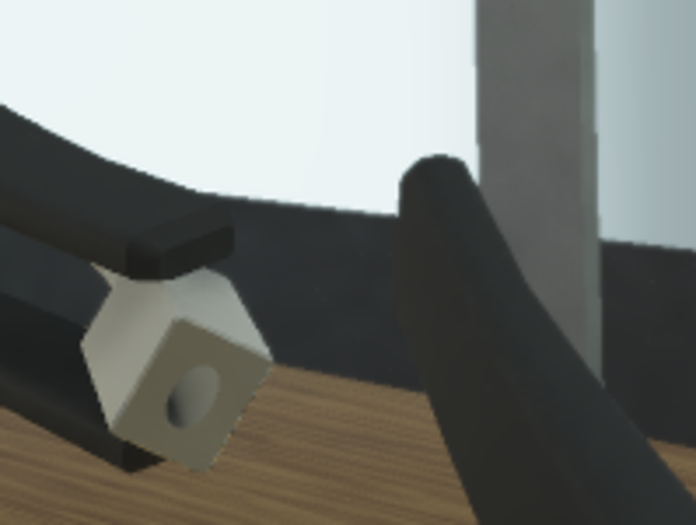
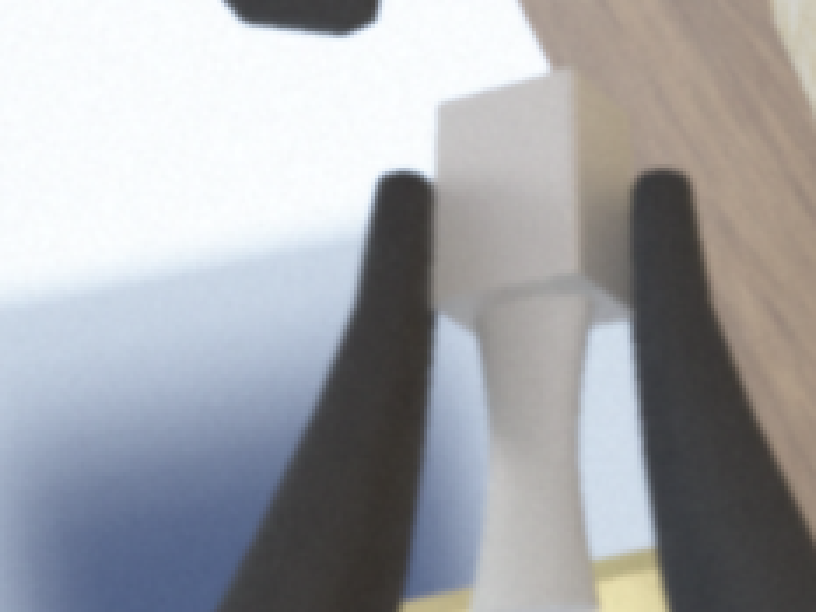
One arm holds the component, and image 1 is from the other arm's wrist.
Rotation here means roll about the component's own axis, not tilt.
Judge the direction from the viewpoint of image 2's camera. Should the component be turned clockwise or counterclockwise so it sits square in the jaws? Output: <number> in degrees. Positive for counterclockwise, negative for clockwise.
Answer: -28.8

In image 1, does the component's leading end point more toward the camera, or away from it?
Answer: toward

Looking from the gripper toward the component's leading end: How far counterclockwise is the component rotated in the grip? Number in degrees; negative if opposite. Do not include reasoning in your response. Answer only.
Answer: +28.8
